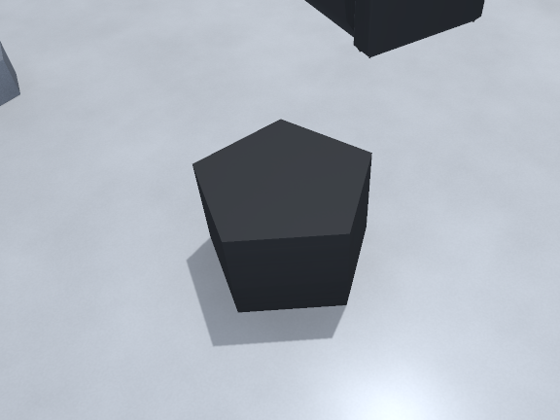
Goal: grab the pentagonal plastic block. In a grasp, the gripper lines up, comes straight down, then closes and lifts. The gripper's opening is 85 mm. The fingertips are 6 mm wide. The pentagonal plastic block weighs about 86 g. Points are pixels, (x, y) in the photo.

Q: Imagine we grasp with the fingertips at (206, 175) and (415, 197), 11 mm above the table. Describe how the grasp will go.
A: It slips out as the fingers close.
